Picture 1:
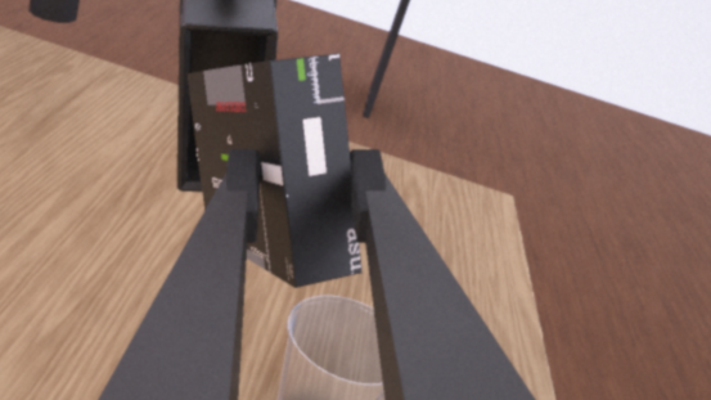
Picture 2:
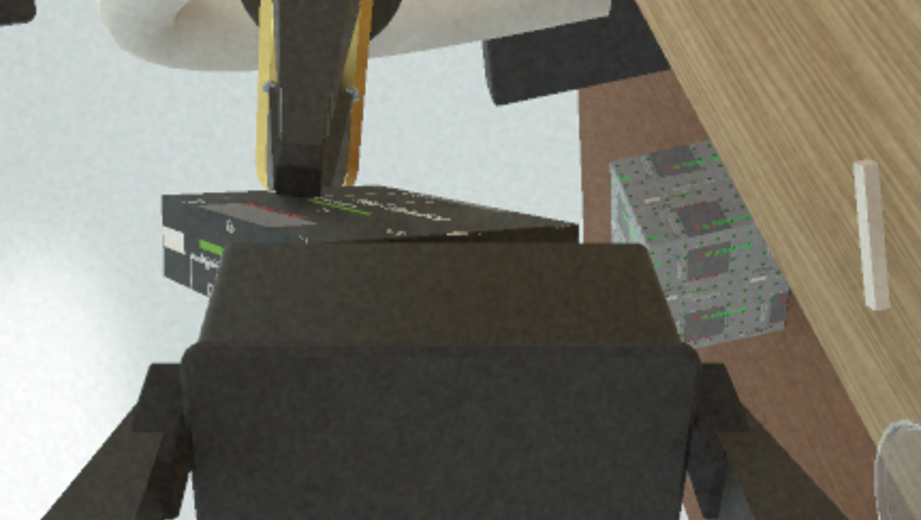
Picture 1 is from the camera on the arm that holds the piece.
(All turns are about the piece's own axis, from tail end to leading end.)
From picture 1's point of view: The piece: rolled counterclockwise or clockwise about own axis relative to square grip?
counterclockwise
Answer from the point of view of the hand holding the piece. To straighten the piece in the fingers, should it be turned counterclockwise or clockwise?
clockwise
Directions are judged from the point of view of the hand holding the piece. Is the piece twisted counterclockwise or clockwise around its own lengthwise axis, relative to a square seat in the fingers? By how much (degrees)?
counterclockwise, 7°
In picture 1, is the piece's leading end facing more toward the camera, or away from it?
away
